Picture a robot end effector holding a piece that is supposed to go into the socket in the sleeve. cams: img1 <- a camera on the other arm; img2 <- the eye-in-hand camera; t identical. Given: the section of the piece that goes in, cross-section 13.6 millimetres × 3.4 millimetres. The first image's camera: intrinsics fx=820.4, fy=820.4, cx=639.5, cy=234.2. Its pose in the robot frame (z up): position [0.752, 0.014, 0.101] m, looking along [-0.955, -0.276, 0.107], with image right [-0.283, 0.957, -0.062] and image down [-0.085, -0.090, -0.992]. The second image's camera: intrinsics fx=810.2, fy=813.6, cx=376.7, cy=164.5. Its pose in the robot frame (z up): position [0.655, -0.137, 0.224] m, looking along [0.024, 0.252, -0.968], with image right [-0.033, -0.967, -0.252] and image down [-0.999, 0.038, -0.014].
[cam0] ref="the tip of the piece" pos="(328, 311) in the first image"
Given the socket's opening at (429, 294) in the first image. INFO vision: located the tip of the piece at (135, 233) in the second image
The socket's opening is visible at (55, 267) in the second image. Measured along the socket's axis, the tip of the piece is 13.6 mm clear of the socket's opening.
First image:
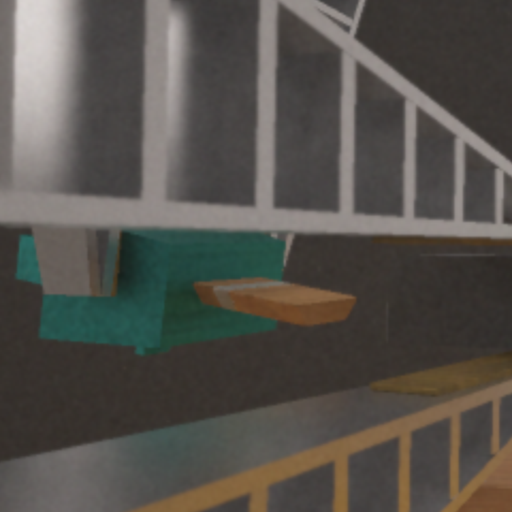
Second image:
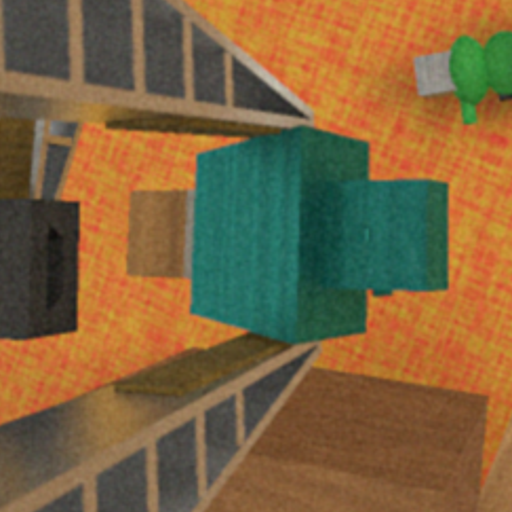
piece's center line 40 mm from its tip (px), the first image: (124, 268)
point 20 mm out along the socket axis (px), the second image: (157, 268)
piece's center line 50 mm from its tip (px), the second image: (411, 235)
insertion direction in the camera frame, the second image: [-0.94, 0.04, 0.35]
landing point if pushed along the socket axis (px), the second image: (67, 234)
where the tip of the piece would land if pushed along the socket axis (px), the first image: (408, 315)
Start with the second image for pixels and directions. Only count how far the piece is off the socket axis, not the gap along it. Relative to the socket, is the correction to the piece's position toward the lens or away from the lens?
Toward the lens
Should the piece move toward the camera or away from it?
toward
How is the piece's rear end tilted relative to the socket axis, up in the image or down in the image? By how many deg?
down, 1°
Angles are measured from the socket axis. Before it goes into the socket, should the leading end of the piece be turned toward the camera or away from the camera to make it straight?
toward
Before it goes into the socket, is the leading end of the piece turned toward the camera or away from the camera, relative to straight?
away
